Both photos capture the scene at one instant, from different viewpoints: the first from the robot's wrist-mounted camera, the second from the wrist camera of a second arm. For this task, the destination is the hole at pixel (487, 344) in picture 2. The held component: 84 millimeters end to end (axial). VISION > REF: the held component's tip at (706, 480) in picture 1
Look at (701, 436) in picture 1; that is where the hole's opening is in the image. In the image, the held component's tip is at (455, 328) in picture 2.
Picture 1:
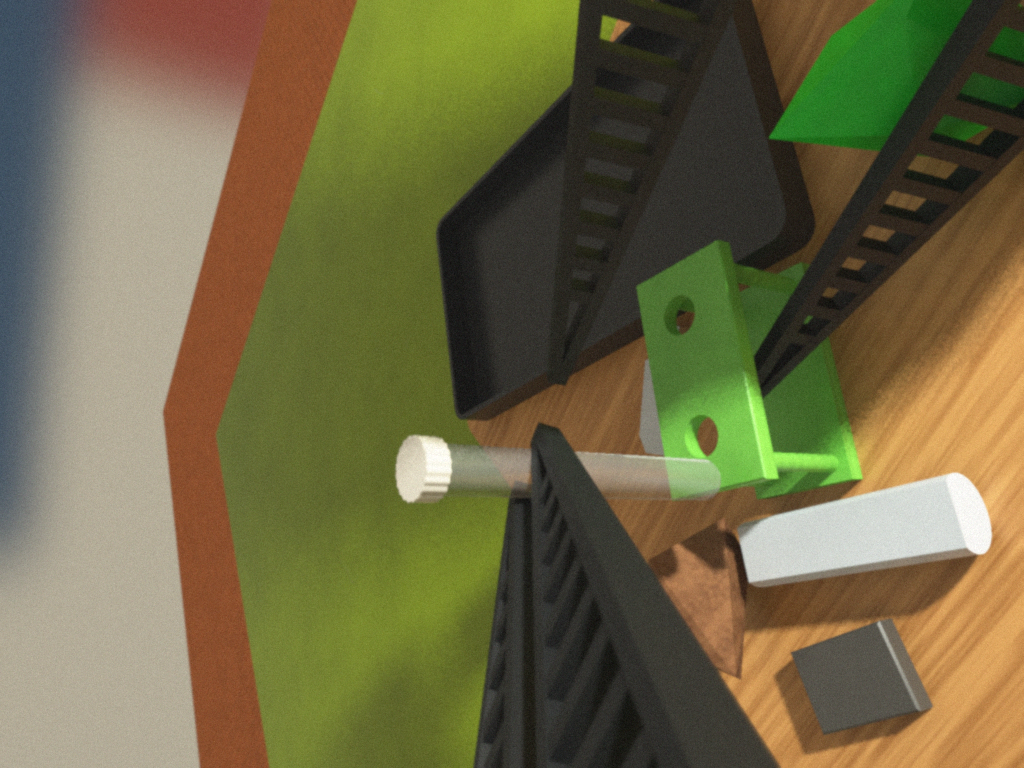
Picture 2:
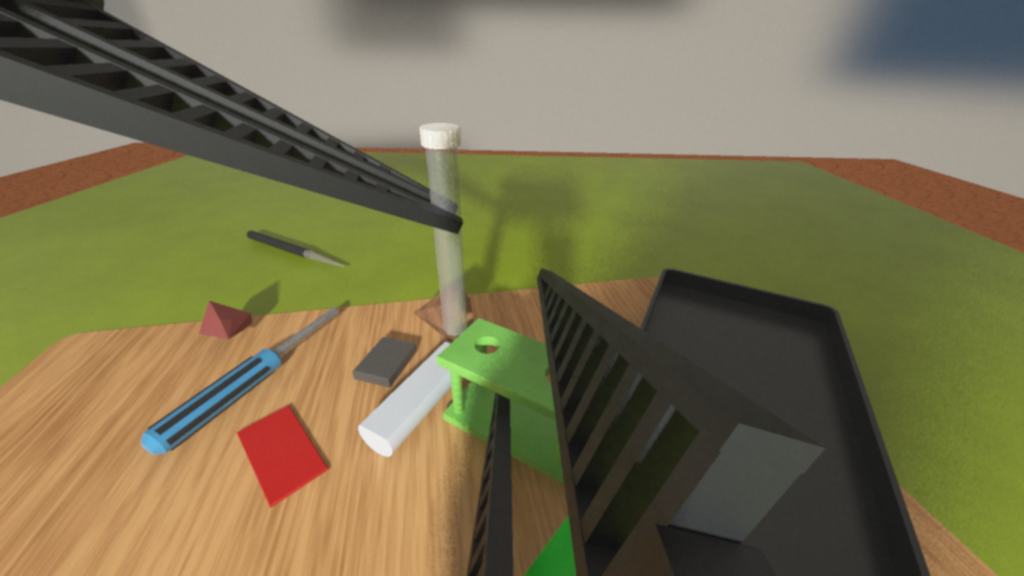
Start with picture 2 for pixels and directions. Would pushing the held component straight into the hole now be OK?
No. Shift the held component 13.8 mm to the right and 3.4 mm toward the viewer. Then slide it straight in.
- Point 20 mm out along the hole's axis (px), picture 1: (647, 433)
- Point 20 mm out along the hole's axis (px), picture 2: (486, 309)
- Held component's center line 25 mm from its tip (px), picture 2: (451, 282)
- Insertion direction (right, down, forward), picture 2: [-0.02, 0.84, 0.54]
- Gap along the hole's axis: 7.7 mm
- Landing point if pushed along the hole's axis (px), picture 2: (456, 342)
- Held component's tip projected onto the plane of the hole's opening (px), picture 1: (726, 480)
